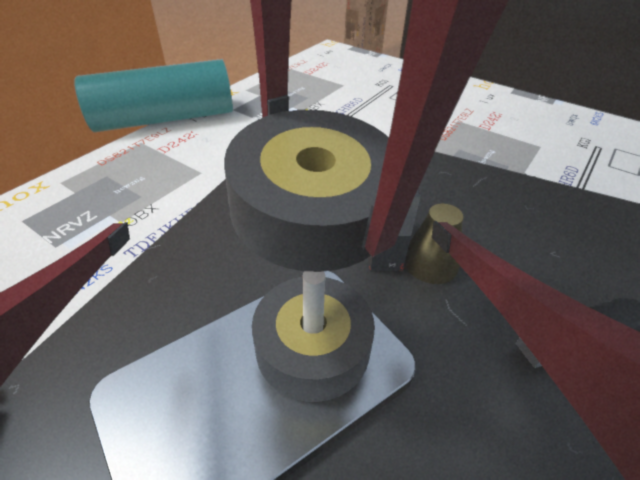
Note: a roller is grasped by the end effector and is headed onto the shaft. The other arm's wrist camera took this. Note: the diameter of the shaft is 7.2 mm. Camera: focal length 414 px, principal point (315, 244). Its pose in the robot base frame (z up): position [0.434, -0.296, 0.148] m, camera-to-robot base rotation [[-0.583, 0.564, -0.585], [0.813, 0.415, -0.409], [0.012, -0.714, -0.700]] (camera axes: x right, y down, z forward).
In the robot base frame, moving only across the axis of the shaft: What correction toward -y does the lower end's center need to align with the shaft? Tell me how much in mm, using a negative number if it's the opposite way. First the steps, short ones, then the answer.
Move to the right ≈ 0.8 mm, along [-0.58, 0.82, 0.00]
Move further from the camera ≈ -1.2 mm, along [-0.82, -0.58, 0.00]
y: 0.8 × 0.82 + -1.2 × -0.58 = 1.4 mm
Answer: -1.4
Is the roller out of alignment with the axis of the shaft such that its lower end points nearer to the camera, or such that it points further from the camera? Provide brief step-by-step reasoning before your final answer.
If it were straight, the roller would be seen about 50° from end-on
It's seen about 45° from end-on
Its back end leans 50 - 45 = 5° nearer to the camera, so its lower end points further from the camera
Answer: Further
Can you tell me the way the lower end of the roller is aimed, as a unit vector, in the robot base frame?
[-0.04, -0.09, -1.00]
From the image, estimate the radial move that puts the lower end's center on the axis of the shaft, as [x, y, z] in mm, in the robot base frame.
[0.5, 1.4, 0.0]
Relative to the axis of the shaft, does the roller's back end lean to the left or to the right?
Right
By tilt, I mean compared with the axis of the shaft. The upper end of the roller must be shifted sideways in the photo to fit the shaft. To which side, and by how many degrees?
Left, 3°
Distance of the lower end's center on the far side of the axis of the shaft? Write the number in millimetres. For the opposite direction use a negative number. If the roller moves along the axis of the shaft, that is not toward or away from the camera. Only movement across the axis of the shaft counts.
+1.2
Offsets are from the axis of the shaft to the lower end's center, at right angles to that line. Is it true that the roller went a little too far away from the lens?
Yes
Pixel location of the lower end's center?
(312, 209)
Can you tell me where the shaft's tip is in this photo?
(314, 275)
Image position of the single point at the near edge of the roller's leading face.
(310, 273)
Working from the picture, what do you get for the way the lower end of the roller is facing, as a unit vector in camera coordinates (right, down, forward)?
[-0.06, 0.65, 0.76]
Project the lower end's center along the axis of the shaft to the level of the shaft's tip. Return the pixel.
(311, 272)
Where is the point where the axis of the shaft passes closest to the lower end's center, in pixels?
(315, 212)
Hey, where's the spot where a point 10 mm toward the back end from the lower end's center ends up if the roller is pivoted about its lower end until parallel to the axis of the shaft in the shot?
(312, 178)
